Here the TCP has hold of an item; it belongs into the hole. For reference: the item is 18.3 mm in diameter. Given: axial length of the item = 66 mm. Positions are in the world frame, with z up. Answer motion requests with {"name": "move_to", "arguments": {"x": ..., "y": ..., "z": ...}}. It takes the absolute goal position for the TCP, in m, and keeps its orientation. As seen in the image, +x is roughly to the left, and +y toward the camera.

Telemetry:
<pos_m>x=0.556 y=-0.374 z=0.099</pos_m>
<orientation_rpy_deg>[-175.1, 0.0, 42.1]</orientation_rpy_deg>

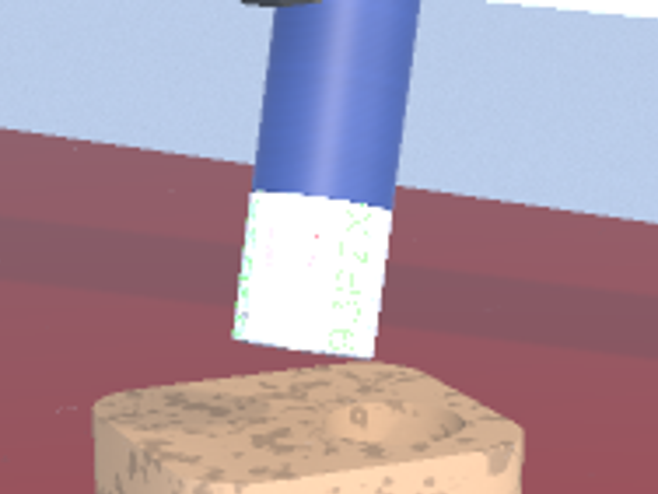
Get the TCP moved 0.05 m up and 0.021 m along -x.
{"name": "move_to", "arguments": {"x": 0.535, "y": -0.374, "z": 0.149}}
